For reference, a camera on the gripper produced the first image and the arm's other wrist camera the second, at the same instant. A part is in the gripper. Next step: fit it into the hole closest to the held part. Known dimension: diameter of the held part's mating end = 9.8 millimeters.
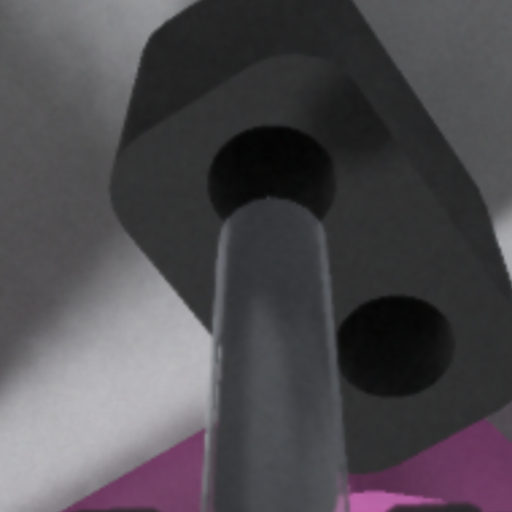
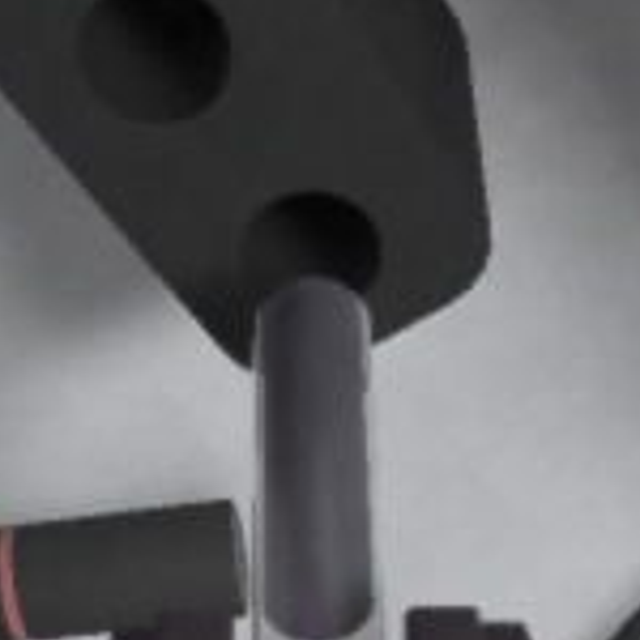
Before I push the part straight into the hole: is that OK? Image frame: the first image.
Yes. It's lined up and straight, so slide it straight in.
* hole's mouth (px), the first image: (272, 184)
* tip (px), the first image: (272, 241)
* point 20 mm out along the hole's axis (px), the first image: (273, 288)
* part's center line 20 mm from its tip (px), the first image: (273, 366)
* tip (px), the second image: (312, 321)
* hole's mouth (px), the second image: (310, 254)
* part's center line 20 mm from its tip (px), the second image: (315, 469)
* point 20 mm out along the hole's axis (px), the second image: (313, 390)
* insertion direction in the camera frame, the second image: [-0.01, -0.73, 0.68]
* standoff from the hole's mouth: 1.09 cm
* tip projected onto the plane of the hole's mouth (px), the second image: (311, 250)
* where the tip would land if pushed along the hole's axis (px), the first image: (272, 188)
